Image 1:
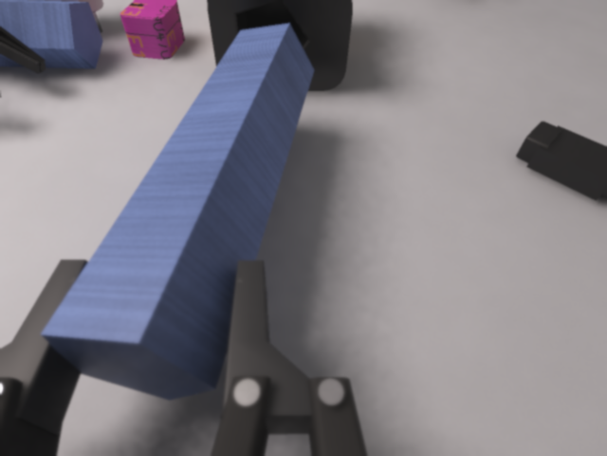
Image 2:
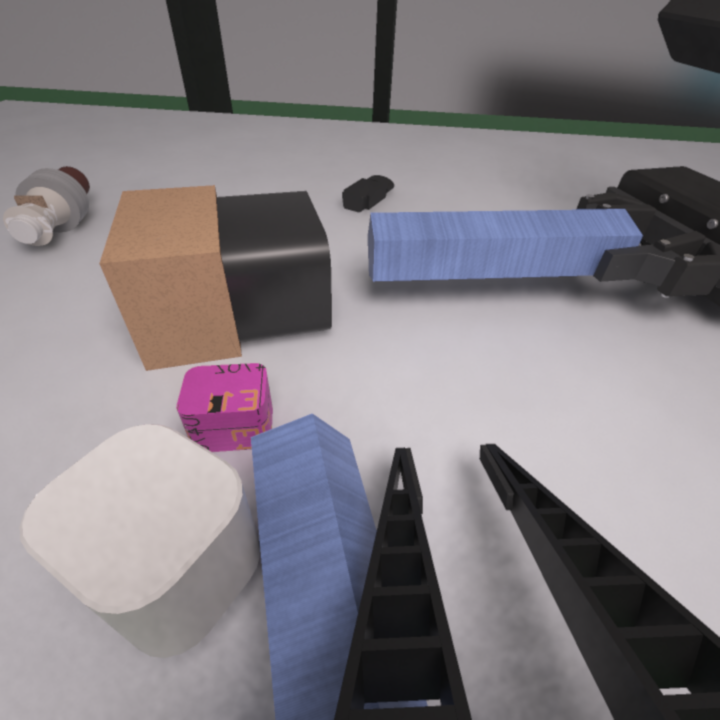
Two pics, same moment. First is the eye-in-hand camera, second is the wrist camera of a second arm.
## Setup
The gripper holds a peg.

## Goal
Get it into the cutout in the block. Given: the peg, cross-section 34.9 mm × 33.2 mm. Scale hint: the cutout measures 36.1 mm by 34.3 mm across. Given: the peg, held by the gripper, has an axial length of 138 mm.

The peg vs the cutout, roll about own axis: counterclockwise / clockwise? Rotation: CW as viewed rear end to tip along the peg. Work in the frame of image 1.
Clockwise
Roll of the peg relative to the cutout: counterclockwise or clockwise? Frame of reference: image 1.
Clockwise
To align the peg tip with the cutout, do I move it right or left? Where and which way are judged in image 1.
Left
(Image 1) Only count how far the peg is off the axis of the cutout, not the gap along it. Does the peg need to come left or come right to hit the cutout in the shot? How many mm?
Left, 3 mm
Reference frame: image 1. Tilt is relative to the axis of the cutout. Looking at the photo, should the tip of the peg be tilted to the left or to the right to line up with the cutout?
To the left.
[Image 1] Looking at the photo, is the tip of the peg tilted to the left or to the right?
To the right.
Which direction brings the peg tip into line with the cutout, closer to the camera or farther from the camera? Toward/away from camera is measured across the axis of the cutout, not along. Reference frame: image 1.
Farther
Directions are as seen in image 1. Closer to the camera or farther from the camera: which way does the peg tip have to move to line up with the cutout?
Farther
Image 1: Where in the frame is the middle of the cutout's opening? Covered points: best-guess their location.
(269, 40)
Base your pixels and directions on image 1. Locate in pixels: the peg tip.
(273, 62)
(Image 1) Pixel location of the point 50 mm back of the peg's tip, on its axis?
(243, 127)
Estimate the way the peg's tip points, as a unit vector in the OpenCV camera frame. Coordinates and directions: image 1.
[0.17, -0.75, 0.64]
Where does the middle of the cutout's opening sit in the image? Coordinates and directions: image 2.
(319, 263)
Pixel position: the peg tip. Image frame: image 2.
(370, 249)
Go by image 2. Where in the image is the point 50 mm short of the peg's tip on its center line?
(463, 247)
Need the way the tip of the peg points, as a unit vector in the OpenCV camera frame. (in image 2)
[-1.00, 0.04, -0.08]
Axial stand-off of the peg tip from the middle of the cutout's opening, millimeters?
28 mm
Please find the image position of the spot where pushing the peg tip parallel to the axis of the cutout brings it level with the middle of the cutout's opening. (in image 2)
(318, 255)
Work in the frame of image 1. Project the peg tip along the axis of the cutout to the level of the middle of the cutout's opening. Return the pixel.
(275, 33)
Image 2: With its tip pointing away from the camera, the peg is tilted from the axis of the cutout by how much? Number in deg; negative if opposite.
9
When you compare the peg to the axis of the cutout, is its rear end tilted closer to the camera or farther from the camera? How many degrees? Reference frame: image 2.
Closer, 9°
